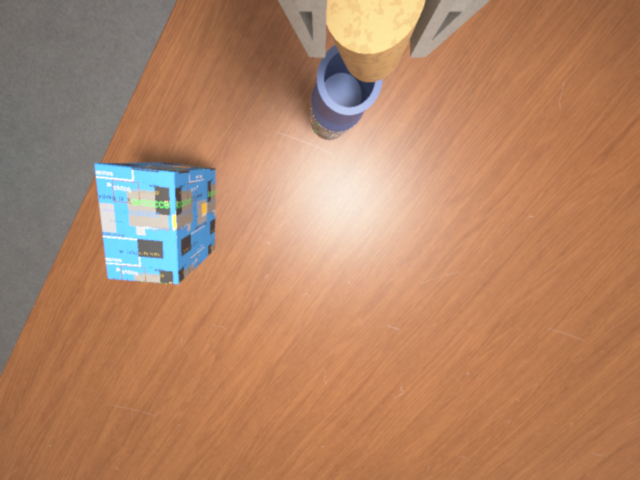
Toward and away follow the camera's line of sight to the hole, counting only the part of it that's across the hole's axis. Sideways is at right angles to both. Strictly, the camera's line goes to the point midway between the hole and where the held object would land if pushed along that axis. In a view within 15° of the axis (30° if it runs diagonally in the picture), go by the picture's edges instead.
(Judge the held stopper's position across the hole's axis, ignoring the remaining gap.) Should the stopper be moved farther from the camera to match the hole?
No

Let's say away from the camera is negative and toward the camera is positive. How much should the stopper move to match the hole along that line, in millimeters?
+3.6 mm

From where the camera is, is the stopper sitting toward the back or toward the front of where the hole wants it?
back

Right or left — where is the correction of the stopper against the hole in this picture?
Left

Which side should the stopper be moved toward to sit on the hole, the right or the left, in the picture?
left

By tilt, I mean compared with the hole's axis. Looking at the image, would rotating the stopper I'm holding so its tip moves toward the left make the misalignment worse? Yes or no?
No

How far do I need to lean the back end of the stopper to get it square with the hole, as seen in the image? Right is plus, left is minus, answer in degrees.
11°

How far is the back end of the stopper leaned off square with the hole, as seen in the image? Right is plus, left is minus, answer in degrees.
-11°

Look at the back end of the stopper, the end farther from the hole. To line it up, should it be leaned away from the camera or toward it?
Away
